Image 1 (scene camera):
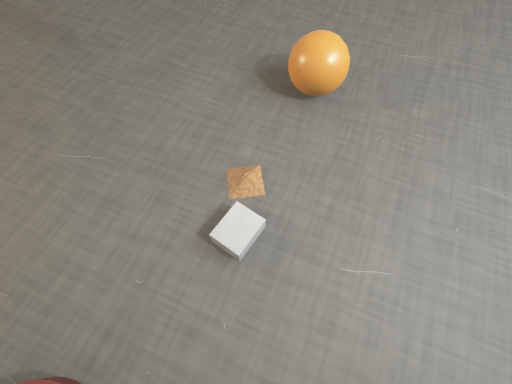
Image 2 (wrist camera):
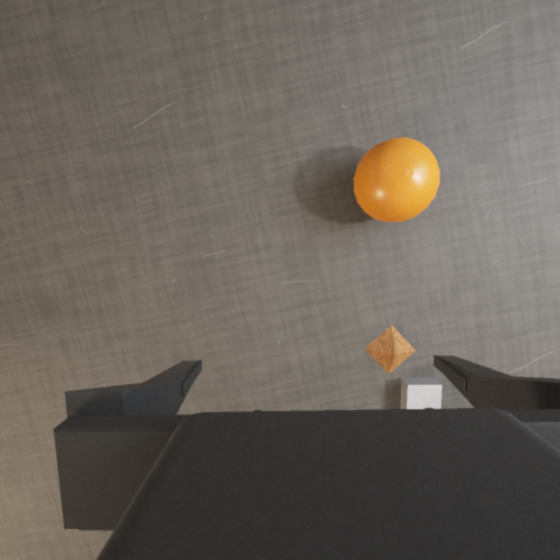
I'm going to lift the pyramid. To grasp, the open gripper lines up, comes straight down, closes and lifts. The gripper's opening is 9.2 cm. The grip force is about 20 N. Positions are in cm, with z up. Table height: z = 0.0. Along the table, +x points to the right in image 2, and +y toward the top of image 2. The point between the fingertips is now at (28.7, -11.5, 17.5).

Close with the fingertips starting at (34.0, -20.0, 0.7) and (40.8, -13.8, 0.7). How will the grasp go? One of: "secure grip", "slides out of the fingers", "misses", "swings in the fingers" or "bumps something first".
slides out of the fingers
